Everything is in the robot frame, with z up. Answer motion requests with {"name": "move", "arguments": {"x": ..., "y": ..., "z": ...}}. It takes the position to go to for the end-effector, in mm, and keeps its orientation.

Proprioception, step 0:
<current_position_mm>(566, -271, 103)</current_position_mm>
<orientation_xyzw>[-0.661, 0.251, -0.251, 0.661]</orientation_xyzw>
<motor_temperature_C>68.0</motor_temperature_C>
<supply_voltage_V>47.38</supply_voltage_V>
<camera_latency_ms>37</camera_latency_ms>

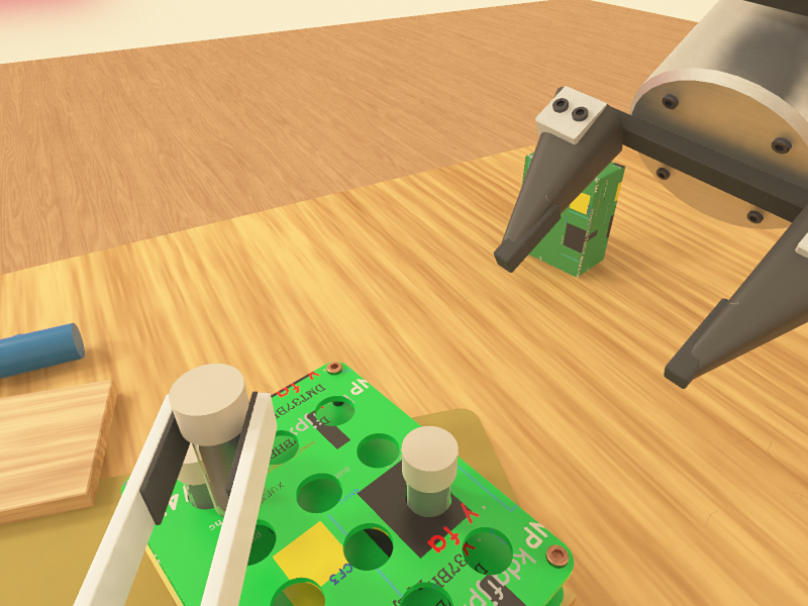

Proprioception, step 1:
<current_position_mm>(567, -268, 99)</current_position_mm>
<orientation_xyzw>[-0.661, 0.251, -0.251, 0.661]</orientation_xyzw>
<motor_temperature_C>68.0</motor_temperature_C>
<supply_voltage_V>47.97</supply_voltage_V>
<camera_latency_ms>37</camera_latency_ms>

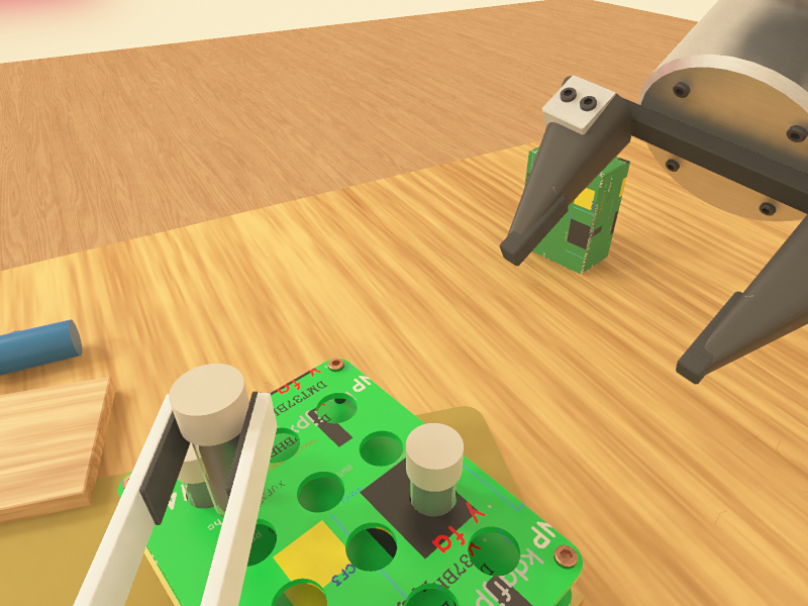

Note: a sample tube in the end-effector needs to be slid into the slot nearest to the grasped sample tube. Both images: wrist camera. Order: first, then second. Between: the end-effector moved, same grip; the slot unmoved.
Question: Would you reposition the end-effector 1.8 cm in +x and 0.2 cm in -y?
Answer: {"name": "move", "arguments": {"x": 585, "y": -270, "z": 99}}

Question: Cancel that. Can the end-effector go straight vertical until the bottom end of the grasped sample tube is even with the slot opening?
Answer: {"name": "move", "arguments": {"x": 567, "y": -268, "z": 80}}

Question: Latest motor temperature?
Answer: 68.0 C
